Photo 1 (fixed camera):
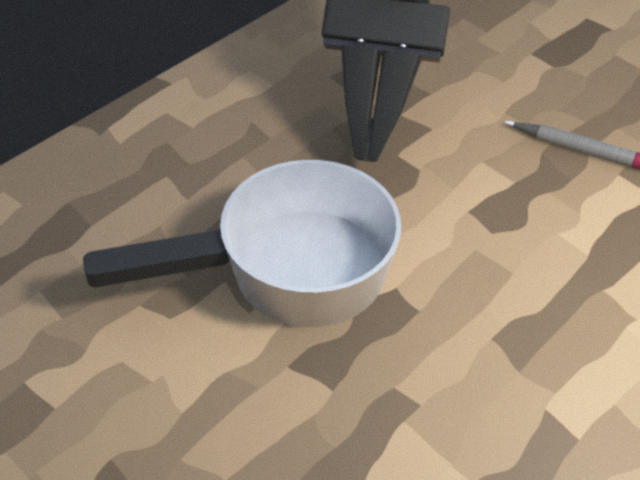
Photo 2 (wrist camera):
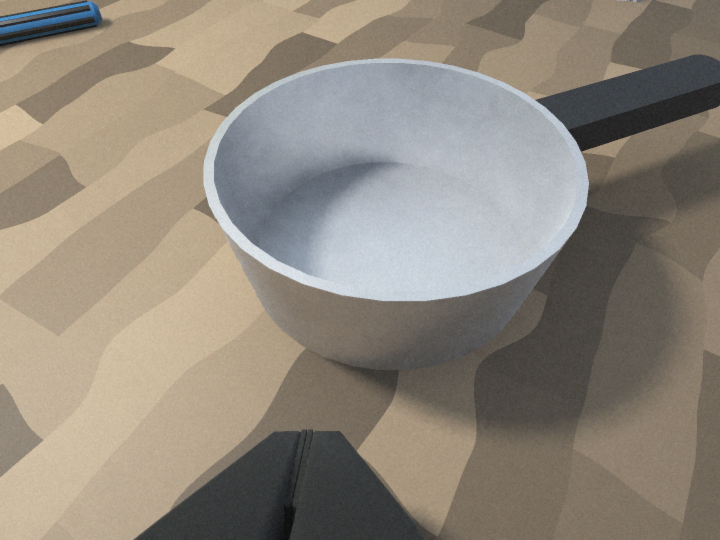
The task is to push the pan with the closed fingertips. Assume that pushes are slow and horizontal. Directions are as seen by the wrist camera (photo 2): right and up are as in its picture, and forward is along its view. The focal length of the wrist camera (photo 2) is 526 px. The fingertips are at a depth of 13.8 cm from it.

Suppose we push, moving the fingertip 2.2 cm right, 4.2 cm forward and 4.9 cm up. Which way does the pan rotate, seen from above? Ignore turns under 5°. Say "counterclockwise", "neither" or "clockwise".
neither

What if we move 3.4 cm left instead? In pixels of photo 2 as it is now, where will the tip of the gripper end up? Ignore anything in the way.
(179, 444)

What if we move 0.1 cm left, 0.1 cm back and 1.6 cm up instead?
(302, 384)

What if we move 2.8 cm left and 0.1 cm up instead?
(201, 442)

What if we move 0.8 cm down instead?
(307, 476)

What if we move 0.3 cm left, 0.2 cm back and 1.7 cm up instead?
(293, 380)

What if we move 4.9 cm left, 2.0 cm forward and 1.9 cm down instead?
(150, 485)
